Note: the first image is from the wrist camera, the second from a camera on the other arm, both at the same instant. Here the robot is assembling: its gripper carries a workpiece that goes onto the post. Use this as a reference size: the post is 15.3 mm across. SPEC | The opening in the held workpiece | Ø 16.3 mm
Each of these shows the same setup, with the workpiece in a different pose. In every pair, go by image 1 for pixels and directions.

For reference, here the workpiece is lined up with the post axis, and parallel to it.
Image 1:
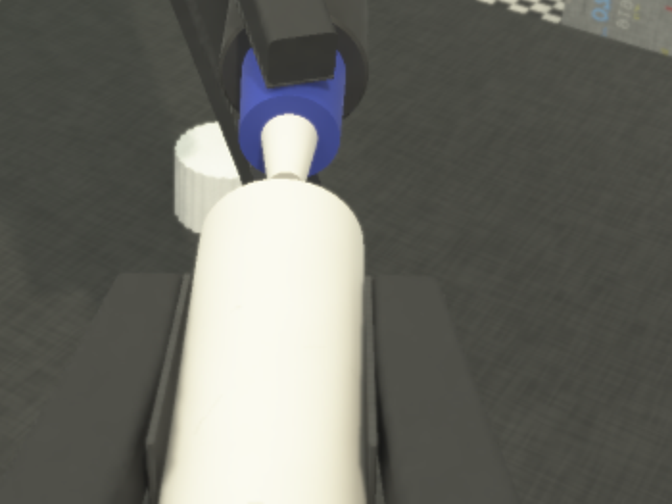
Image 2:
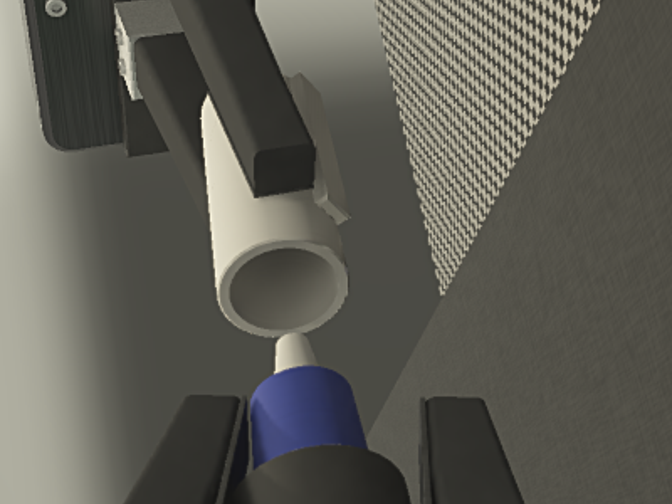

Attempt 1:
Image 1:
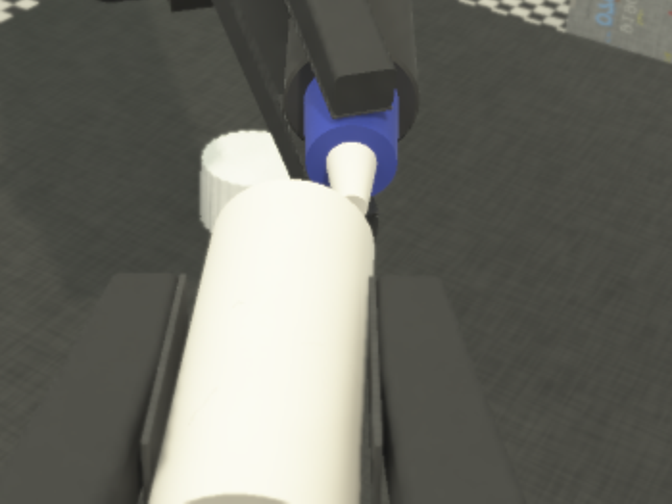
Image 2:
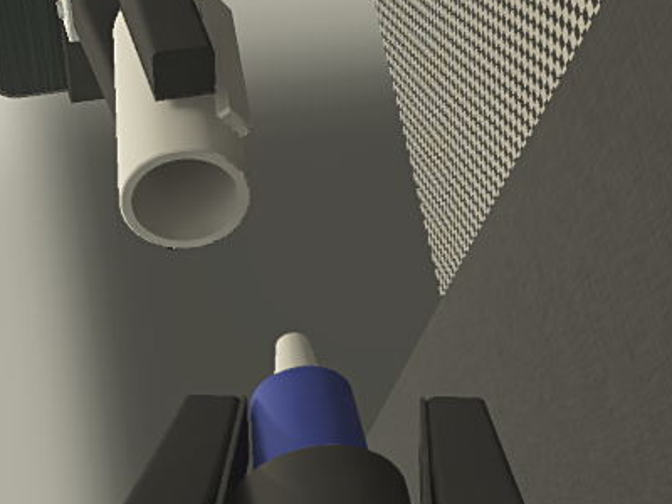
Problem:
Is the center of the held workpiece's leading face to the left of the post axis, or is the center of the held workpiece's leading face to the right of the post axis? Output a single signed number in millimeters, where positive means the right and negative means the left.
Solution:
-7.5
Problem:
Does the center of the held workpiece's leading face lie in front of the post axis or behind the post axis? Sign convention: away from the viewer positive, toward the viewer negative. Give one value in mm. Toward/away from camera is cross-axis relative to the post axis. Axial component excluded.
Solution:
-13.4
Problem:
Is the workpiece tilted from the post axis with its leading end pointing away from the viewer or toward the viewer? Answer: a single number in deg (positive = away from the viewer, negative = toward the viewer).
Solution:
1
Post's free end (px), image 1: [351, 208]
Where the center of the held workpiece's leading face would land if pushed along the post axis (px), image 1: [300, 128]
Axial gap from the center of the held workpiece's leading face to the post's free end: 25.2 mm
